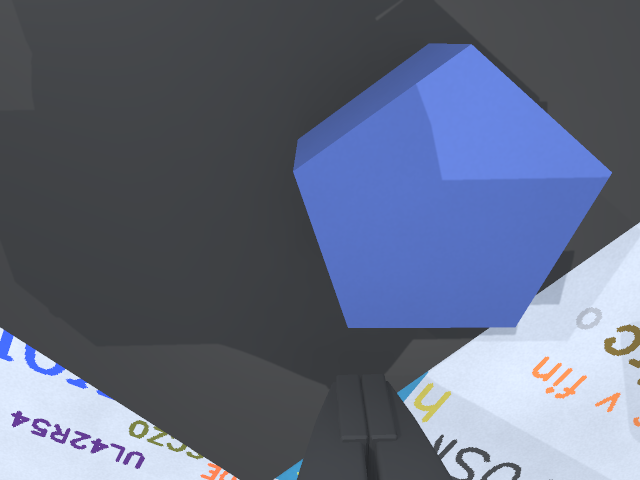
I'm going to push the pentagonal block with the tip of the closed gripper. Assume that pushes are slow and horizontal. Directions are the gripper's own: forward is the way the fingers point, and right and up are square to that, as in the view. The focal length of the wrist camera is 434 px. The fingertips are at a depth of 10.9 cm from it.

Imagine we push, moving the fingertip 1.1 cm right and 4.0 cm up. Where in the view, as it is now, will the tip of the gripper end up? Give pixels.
(415, 261)

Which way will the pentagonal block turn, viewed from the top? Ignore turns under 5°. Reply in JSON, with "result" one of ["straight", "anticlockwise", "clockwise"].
{"result": "straight"}
